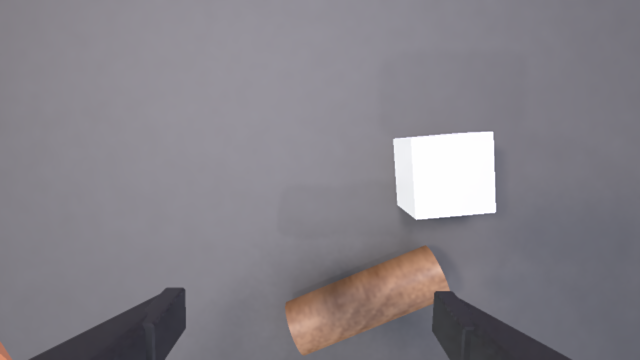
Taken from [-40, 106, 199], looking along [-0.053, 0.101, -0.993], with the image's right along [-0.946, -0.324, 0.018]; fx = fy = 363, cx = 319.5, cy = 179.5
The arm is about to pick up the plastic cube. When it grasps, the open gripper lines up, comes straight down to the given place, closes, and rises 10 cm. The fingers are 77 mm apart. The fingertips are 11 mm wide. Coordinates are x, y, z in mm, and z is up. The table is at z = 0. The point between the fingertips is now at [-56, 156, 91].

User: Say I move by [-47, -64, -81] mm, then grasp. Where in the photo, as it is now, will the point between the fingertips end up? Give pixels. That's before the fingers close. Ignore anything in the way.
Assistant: [435, 154]

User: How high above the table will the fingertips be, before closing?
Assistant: 10 mm

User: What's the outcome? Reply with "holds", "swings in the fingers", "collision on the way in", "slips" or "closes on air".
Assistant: holds

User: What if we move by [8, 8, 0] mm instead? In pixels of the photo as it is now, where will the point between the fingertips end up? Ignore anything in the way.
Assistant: [276, 325]

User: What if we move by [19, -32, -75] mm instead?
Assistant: [296, 171]

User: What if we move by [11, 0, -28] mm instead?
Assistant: [284, 267]
